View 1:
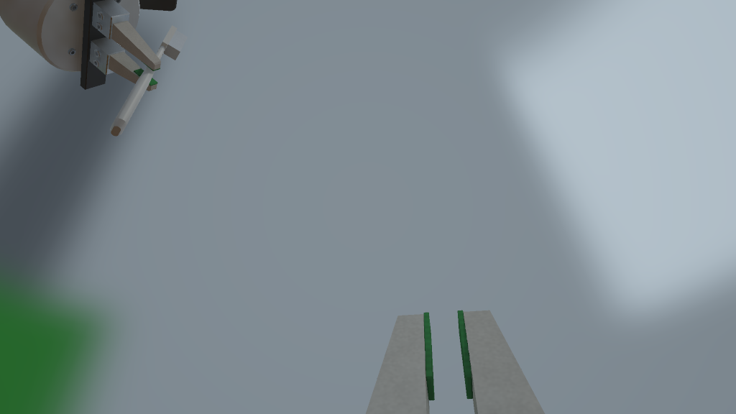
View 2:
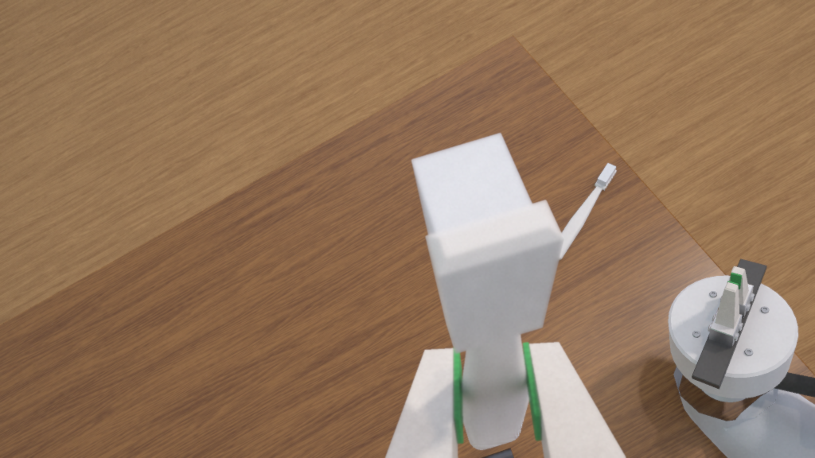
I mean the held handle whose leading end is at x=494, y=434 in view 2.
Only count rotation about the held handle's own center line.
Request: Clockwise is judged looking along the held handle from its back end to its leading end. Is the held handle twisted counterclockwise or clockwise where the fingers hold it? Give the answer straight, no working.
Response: counterclockwise
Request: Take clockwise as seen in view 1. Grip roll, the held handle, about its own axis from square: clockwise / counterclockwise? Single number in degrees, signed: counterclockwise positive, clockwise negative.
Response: -14.0
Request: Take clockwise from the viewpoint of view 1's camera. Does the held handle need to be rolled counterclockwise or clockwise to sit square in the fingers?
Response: counterclockwise
